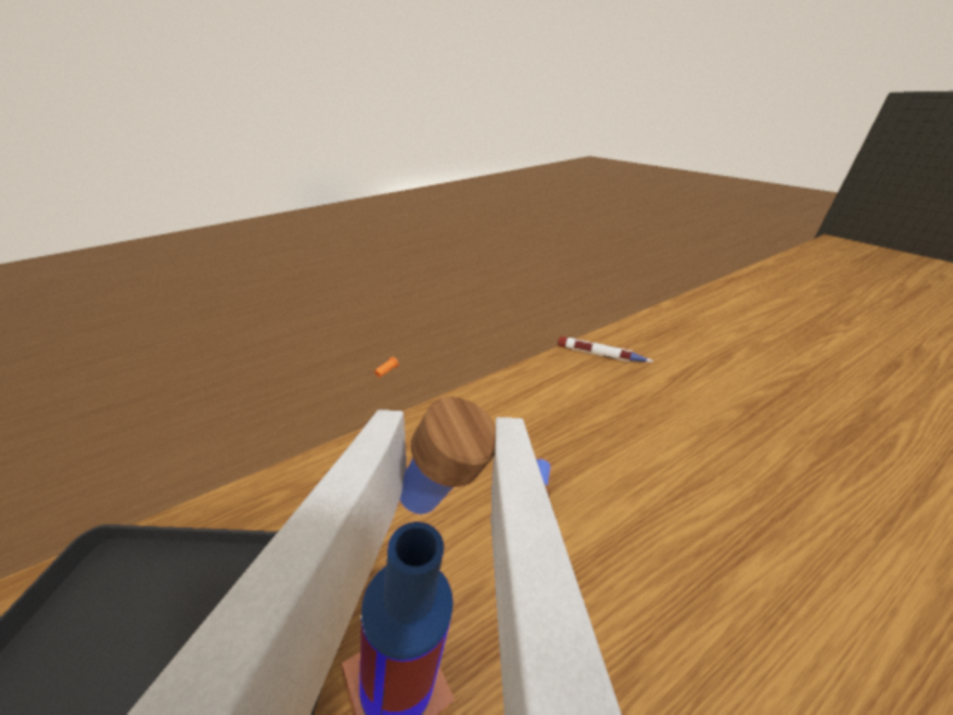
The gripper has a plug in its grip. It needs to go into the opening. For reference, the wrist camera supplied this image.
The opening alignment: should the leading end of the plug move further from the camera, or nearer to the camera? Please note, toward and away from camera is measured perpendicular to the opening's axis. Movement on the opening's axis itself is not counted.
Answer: further
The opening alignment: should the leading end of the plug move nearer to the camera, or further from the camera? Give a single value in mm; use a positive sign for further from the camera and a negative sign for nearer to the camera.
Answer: 8.6
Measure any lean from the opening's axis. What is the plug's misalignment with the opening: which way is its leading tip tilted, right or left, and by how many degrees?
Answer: Left, 16.0 degrees
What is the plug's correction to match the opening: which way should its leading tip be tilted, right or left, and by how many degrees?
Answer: Right, 16.0 degrees
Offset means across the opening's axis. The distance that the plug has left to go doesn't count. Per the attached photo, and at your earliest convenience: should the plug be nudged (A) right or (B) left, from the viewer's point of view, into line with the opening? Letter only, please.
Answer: A
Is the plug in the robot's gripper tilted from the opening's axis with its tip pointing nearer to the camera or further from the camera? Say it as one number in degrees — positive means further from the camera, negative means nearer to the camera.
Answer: 9.2
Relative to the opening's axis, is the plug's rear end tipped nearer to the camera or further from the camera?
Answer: nearer
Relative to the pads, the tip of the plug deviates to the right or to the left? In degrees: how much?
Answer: 24.5 degrees left
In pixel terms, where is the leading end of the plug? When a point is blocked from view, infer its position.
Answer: [419, 492]
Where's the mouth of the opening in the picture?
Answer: [416, 546]
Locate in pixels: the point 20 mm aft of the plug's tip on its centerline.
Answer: [443, 456]
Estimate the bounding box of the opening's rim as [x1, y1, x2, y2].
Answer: [395, 527, 436, 566]
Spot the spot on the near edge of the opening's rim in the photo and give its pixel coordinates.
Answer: [413, 566]
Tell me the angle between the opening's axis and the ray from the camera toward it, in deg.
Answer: 33.2
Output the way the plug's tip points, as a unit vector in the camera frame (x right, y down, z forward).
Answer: [-0.43, 0.71, 0.56]
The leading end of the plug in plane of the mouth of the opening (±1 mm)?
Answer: no
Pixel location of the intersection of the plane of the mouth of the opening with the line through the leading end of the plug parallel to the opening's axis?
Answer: [409, 568]
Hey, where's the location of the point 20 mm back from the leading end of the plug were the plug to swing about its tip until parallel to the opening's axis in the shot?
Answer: [425, 443]
